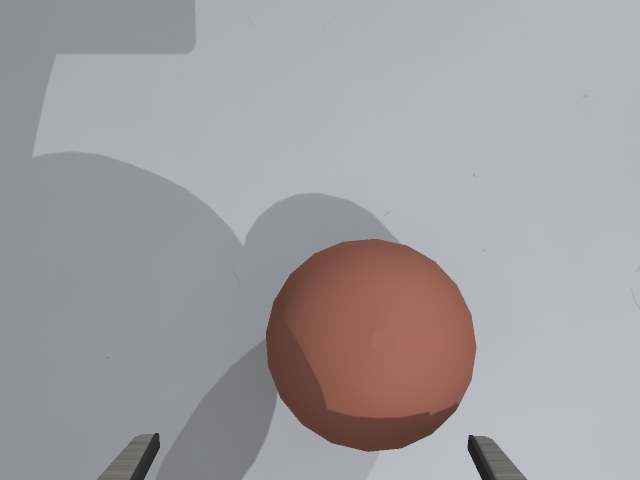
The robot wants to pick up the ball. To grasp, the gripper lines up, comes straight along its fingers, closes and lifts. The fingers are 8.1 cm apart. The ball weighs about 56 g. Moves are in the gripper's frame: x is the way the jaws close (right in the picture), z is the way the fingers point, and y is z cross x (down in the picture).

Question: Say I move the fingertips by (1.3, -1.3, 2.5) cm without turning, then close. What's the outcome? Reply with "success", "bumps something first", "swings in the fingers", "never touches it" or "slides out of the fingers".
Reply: success

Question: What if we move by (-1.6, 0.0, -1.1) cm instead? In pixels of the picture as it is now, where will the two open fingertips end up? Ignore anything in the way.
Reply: (80, 467) and (417, 469)

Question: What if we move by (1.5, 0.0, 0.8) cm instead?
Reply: (222, 421) and (510, 423)
